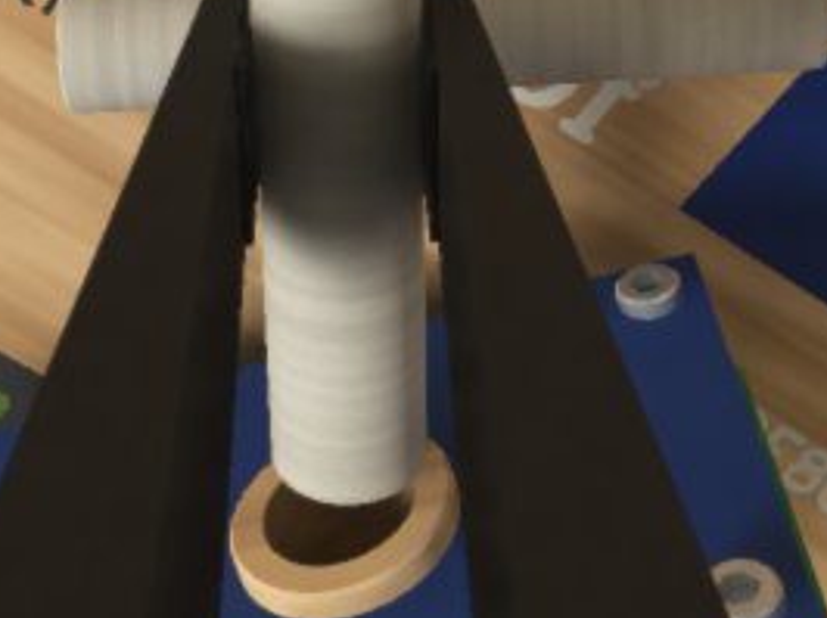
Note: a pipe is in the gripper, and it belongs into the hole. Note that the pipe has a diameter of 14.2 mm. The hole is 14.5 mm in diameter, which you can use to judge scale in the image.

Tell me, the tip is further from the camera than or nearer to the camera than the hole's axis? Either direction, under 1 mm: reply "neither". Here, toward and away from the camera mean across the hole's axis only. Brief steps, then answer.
Tip at [349, 448], hole at [339, 503]
Gap along the axis ≈ 2.0 mm
Pushed straight in, it lands at [355, 465]
Its miss has a component of 27.9 px further from the camera
Scale that way ≈ 7.45 px/mm
Offset = 27.9 / 7.45 = 3.7 mm
Answer: further
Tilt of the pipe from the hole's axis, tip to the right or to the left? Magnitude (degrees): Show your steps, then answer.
Tip at [349, 448]
30 mm back along its center line: [340, 162]
If it were straight, that would be at [249, 175]
The difference has a component of 89.7 px to the right
At about 11.75 px/mm, that's 89.7 / 11.75 = 7.6 mm
Its back end leans asin(7.6 / 30) = 15° that way, so its tip points to the left
Answer: 15° left
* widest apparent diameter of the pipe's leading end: 154 px
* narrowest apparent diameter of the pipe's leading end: 106 px
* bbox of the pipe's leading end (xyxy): [272, 397, 426, 504]
